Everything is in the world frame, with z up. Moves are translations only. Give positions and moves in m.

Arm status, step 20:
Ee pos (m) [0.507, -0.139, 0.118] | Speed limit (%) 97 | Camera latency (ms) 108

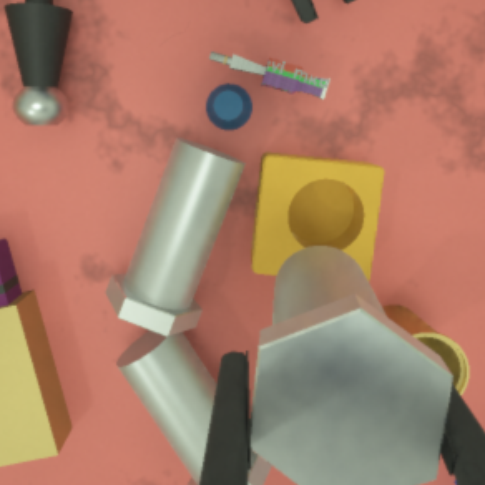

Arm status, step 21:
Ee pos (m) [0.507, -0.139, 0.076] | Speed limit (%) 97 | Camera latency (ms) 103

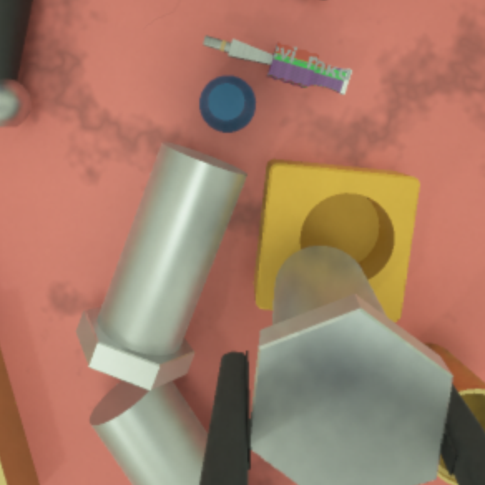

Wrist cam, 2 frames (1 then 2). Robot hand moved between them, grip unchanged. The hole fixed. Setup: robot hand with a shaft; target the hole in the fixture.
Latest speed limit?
97%
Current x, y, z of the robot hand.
[0.507, -0.139, 0.076]
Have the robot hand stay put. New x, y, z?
[0.507, -0.139, 0.076]
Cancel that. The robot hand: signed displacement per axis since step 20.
[0.000, 0.000, -0.042]
